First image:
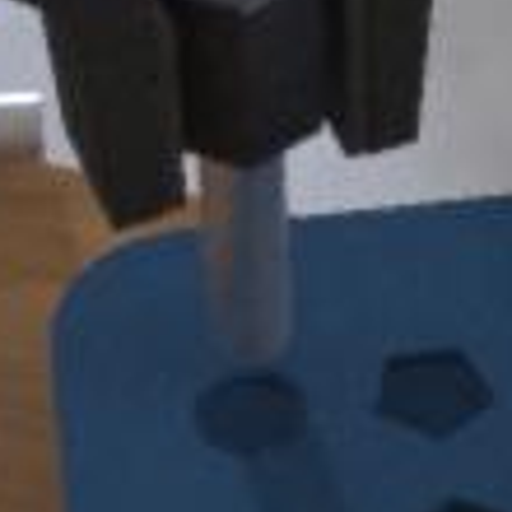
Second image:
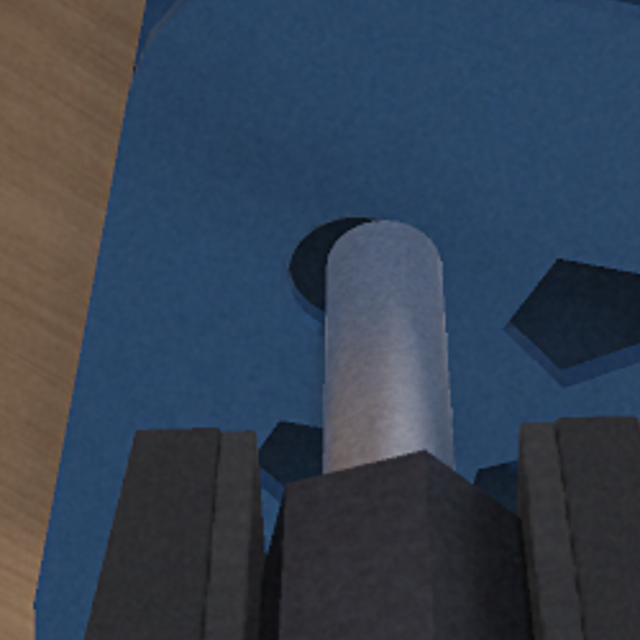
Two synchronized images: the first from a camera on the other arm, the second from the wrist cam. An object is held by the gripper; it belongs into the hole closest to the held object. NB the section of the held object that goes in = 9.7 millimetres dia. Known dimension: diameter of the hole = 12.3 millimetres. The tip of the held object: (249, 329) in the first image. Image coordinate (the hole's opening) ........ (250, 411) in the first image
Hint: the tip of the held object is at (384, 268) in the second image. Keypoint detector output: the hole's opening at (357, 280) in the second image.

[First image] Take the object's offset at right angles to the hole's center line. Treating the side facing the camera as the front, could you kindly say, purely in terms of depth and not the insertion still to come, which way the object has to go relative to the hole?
Toward the front
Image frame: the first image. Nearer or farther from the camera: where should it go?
nearer
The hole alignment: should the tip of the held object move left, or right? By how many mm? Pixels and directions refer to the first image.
left, 0.4 mm
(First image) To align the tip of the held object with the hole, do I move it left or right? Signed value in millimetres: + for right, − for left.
-0.4
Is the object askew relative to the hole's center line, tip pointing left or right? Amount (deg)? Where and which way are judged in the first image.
0.0°
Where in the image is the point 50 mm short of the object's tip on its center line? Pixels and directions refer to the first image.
(234, 5)
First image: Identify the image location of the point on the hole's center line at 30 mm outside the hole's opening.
(242, 234)
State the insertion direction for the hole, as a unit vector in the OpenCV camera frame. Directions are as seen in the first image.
[0.04, 0.62, 0.78]
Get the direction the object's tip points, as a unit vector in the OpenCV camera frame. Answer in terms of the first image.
[0.04, 0.62, 0.78]
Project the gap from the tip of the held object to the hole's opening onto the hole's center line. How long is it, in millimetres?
7.2 mm
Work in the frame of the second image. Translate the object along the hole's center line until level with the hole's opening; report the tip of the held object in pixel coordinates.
(383, 223)
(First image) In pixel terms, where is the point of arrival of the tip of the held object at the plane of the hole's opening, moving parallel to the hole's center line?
(251, 369)
